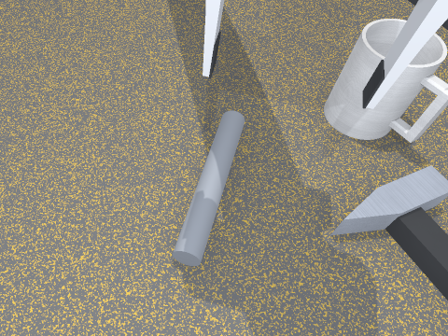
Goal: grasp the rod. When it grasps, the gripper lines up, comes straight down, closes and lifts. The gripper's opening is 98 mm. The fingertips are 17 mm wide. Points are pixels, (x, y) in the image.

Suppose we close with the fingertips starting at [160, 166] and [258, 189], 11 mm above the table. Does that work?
Yes.
